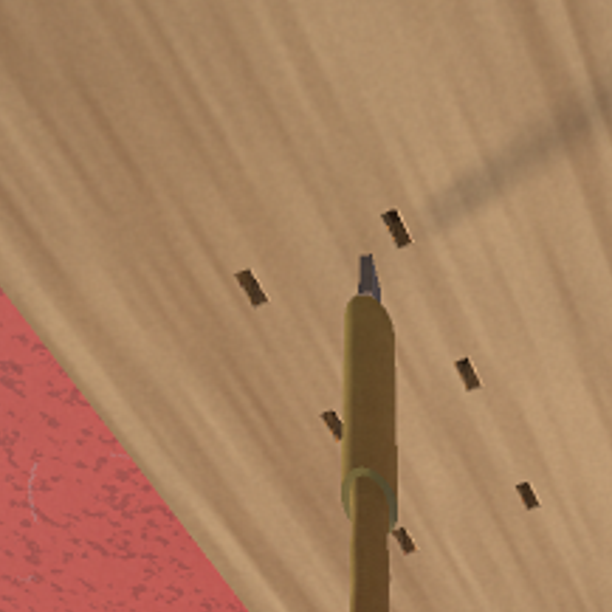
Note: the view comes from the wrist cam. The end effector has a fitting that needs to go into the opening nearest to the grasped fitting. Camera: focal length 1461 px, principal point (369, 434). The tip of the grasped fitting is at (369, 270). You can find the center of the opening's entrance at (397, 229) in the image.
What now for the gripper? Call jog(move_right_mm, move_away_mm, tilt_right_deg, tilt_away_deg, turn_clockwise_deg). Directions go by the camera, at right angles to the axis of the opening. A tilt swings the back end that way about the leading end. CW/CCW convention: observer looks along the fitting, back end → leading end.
jog(3.3, -2.8, 7, -1, -11)
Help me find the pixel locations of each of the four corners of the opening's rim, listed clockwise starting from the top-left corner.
(381, 215), (395, 209), (412, 243), (398, 248)
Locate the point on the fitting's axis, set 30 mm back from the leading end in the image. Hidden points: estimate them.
(369, 513)
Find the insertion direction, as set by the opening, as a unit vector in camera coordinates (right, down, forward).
[-0.12, -0.68, 0.72]
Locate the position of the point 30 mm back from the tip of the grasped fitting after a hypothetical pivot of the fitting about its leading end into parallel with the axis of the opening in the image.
(415, 500)
